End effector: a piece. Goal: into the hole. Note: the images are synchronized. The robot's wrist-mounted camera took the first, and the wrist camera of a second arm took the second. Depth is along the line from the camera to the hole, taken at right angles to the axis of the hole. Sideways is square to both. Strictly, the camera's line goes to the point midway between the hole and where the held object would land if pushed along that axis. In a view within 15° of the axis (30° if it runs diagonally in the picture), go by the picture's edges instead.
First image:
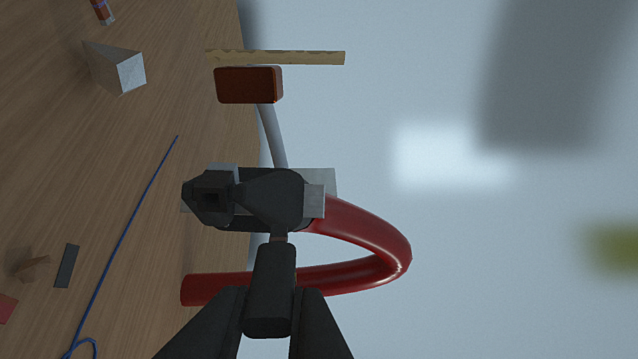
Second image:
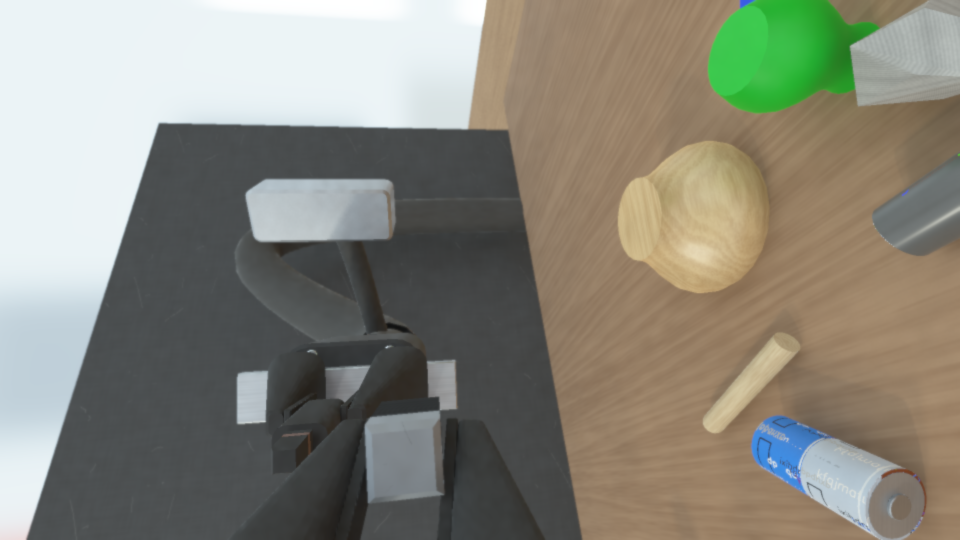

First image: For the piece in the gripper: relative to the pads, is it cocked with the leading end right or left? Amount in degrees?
Left, 3°
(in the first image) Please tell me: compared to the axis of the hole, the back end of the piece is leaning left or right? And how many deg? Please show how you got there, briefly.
Leading end at (280, 228)
30 mm back along its center line: (272, 286)
If it were straight, that would be at (269, 289)
The difference has a component of 2.1 px right
At about 2.97 px/mm, that's 2.1 / 2.97 = 0.7 mm
Its back end leans asin(0.7 / 30) = 1° that way, so its leading end points left
Answer: Right, 1°
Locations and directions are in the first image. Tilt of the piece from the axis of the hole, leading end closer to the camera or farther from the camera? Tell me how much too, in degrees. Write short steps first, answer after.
If it were straight, the piece would be seen about 42° from end-on
It's seen about 39° from end-on
Its back end leans 42 - 39 = 3° closer to the camera, so its leading end points farther from the camera
Answer: Farther, 3°
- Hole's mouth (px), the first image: (210, 200)
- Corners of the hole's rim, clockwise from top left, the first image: (200, 192), (218, 193), (220, 207), (203, 206)
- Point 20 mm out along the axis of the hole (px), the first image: (193, 231)
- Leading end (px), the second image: (284, 461)
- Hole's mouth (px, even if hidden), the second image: (412, 428)
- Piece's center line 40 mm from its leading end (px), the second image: (321, 417)
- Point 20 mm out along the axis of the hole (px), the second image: (416, 410)
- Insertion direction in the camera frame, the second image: [0.09, -0.12, -0.99]
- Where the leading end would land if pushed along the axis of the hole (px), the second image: (269, 474)
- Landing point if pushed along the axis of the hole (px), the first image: (282, 215)
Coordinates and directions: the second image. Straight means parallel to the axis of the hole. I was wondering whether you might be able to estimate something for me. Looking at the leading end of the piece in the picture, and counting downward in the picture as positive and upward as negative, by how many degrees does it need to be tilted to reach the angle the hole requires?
-3°
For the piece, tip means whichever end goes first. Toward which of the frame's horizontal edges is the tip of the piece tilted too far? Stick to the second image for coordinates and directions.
Toward the bottom edge
